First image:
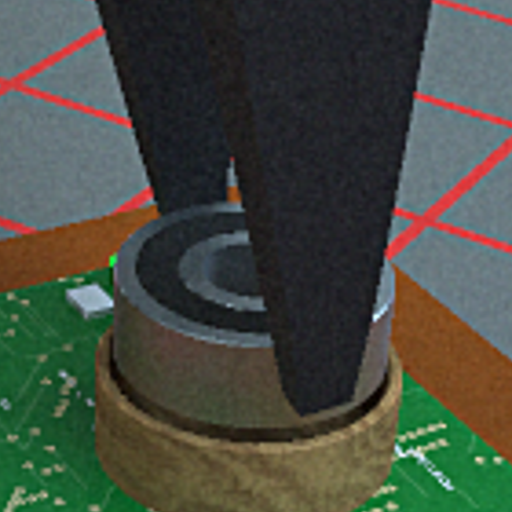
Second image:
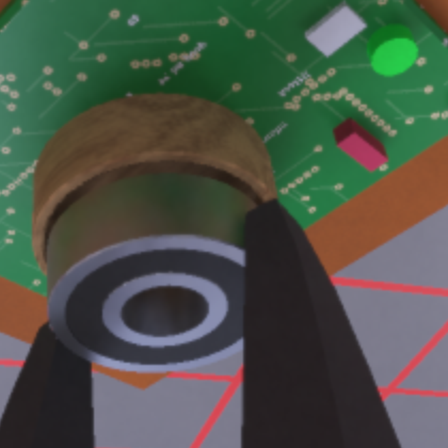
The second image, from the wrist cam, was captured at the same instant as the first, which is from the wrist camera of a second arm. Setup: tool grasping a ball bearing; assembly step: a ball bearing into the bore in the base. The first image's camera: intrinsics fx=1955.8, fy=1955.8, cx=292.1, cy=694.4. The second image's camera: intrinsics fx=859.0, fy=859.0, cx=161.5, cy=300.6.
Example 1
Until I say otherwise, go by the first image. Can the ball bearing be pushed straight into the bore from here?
Yes. It's lined up and straight, so slide it straight in.
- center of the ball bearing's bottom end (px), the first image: (250, 350)
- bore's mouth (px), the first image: (249, 361)
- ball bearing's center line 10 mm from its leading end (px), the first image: (254, 287)
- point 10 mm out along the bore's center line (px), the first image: (253, 298)
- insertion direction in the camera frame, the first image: [-0.07, 0.74, 0.67]
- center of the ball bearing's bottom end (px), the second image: (159, 251)
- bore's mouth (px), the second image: (158, 244)
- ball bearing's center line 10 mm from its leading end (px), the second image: (163, 299)
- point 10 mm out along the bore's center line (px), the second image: (163, 290)
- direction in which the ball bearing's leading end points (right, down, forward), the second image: [-0.08, -0.81, 0.58]
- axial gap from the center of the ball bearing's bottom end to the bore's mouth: 2 mm
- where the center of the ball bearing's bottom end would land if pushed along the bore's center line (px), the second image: (158, 244)
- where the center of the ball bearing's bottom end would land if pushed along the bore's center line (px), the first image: (249, 361)
